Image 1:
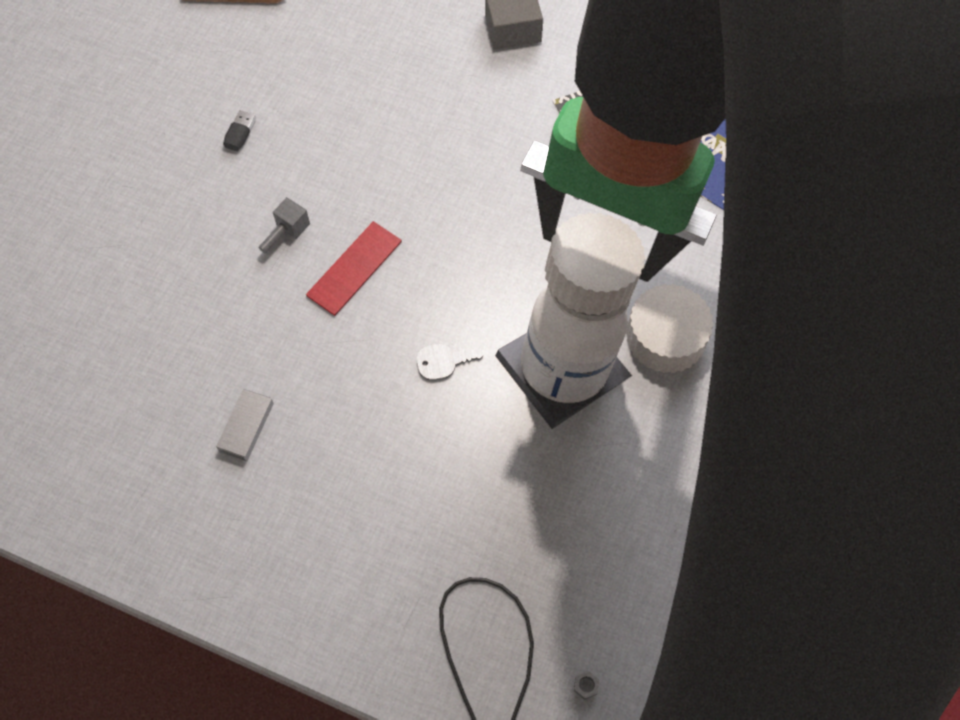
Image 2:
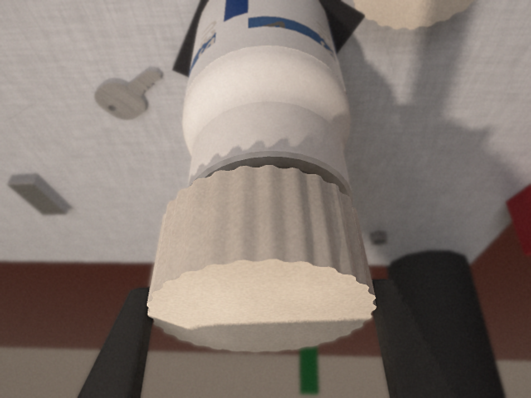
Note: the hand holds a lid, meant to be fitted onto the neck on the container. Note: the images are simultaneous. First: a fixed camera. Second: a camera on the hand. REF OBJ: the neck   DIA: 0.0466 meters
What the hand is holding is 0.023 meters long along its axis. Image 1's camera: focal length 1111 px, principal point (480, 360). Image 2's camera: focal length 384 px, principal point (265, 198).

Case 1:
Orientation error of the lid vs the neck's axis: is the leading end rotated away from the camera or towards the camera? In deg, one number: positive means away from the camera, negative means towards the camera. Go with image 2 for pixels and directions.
0
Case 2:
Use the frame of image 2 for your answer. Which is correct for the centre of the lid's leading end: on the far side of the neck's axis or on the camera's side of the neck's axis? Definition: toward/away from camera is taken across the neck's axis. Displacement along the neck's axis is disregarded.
camera's side
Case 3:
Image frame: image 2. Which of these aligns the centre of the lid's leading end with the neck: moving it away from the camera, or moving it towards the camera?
away
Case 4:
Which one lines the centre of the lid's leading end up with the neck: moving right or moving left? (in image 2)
right
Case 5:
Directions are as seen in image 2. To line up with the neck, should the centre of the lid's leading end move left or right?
right
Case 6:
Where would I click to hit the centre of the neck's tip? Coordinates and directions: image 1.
(590, 286)
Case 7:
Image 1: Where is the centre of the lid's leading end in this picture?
(590, 275)
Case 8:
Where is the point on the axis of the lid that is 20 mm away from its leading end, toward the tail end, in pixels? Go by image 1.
(597, 254)
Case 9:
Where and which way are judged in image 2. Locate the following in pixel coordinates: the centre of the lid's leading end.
(260, 232)
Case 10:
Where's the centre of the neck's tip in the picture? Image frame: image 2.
(269, 213)
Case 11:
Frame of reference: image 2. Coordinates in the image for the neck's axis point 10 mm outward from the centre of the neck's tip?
(270, 243)
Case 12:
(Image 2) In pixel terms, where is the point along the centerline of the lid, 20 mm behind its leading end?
(261, 303)
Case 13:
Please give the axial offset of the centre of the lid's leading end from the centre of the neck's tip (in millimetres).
7.3 mm
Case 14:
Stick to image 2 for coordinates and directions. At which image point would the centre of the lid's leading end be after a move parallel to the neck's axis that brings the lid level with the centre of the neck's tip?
(260, 210)
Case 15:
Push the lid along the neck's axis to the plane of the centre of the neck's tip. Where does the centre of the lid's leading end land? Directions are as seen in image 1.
(587, 282)
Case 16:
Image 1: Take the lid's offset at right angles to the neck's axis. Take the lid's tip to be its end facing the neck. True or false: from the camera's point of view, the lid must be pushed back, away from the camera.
False
